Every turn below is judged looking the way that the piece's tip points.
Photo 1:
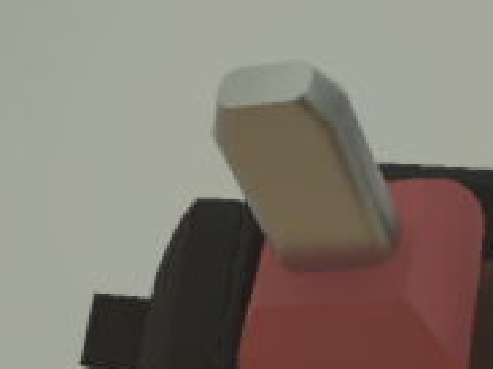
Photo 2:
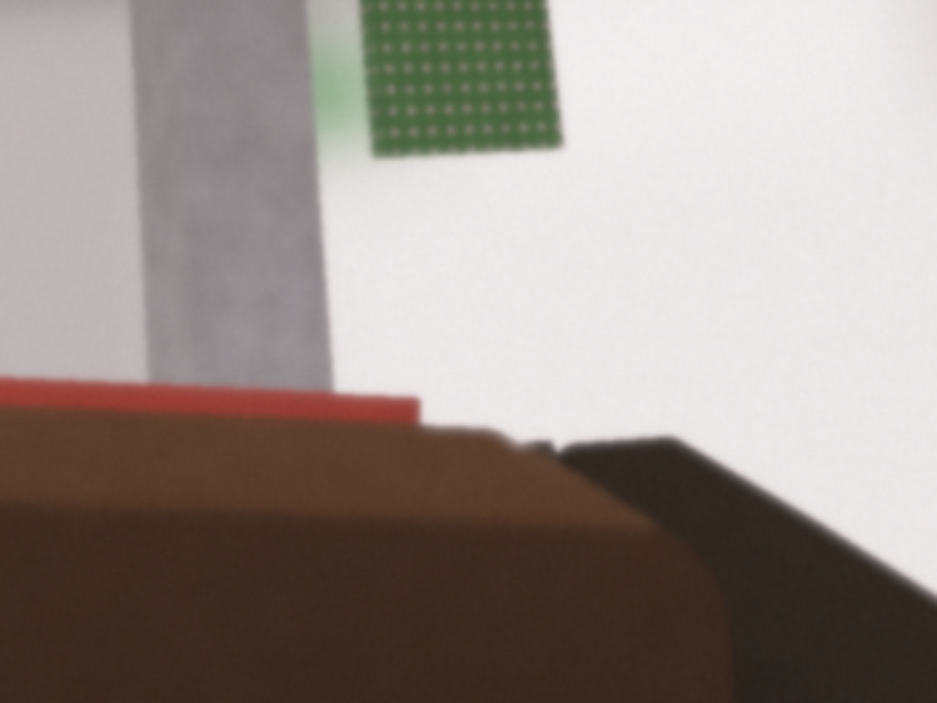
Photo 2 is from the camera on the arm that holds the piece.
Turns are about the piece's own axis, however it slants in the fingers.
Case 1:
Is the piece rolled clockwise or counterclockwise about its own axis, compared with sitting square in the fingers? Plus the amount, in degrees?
clockwise, 6.8 degrees

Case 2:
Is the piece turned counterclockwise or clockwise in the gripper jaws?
clockwise
